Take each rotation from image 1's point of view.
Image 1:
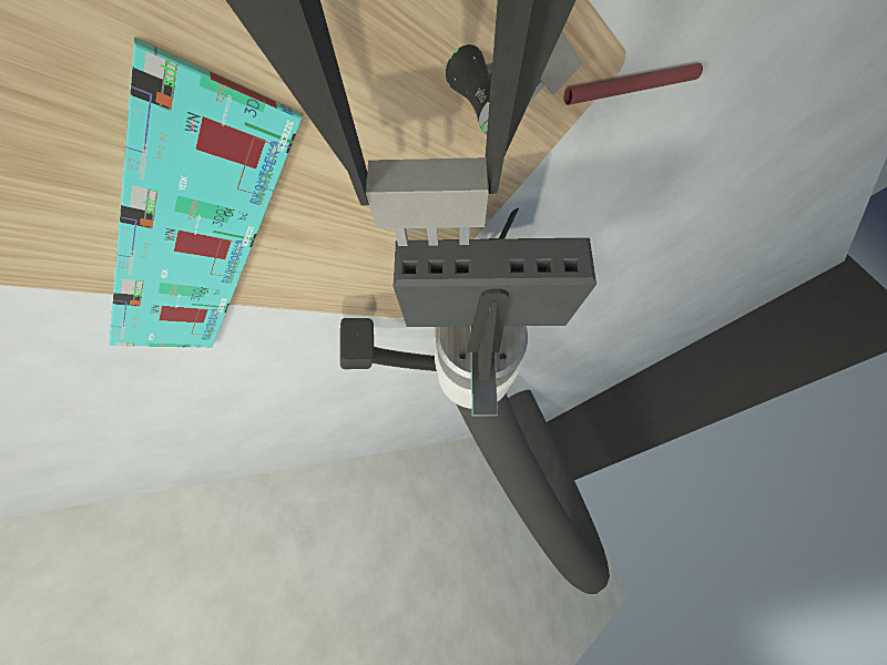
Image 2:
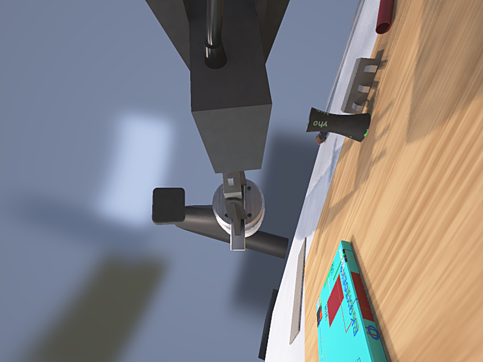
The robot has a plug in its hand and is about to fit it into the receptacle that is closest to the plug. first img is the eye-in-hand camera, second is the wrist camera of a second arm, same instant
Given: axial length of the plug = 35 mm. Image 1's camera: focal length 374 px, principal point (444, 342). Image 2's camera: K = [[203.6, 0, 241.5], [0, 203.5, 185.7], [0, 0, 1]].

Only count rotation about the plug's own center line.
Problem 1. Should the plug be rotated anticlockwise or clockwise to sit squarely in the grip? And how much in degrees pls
5.3 deg anticlockwise
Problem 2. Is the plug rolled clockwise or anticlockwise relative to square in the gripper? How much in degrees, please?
5.3 deg clockwise
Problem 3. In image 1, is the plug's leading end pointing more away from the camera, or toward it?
away
